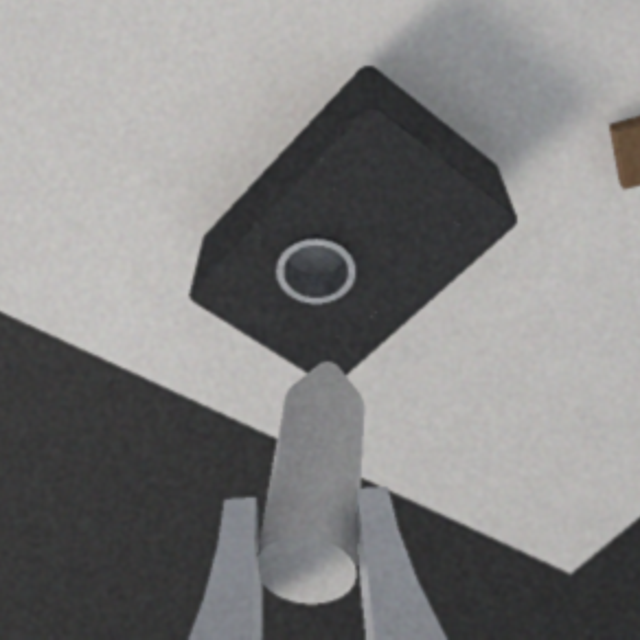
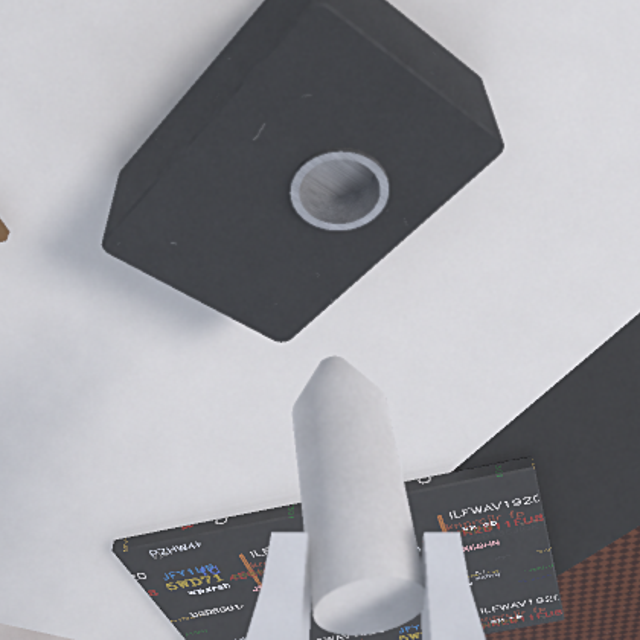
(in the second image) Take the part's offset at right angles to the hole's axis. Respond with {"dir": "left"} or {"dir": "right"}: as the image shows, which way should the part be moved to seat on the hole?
{"dir": "right"}
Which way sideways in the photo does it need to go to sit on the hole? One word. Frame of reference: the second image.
right
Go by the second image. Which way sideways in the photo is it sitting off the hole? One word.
left
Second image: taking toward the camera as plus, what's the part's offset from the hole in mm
-5.6 mm
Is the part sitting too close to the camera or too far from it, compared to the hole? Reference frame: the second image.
Too far
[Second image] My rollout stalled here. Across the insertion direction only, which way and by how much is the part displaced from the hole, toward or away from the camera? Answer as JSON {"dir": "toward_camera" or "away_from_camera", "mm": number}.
{"dir": "away_from_camera", "mm": 5.6}
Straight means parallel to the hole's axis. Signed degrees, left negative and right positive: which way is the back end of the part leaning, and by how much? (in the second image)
+5°
